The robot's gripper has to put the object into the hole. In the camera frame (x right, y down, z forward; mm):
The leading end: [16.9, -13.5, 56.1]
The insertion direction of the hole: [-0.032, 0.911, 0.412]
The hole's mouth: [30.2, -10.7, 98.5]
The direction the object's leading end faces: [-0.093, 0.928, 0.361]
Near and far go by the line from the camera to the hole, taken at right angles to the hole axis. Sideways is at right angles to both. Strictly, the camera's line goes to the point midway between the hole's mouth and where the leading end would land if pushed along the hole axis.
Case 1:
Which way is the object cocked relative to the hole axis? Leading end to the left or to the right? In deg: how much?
2° left
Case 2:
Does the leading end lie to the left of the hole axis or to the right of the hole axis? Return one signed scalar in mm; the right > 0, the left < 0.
-1.8
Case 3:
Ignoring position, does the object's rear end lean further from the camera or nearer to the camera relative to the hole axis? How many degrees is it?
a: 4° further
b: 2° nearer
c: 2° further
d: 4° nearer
a
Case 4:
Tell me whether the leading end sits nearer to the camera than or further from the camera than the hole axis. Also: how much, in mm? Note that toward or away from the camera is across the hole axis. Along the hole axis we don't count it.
39.9 mm nearer
